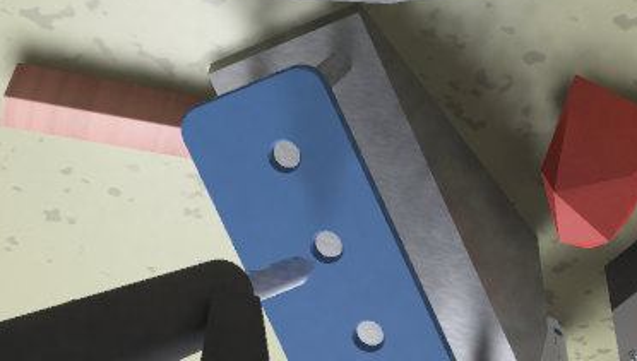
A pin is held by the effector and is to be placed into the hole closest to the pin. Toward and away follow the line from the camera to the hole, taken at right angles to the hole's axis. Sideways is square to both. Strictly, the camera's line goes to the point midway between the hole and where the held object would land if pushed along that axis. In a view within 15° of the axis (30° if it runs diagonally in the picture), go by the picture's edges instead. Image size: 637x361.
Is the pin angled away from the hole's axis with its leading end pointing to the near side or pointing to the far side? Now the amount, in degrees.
11.5 degrees to the far side
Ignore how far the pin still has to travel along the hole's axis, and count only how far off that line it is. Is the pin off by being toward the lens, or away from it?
Away from the lens, 2.2 mm.
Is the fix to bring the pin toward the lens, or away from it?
Toward the lens, 2.2 mm.
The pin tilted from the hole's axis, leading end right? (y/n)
Yes
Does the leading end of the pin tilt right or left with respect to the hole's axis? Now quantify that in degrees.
13.6 degrees right
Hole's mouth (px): [326, 247]
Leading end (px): [313, 264]
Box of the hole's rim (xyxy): [312, 233, 340, 260]
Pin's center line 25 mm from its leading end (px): [246, 289]
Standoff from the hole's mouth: 3.3 mm
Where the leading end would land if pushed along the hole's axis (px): [320, 256]
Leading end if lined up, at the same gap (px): [320, 255]
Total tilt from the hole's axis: 17.8 degrees
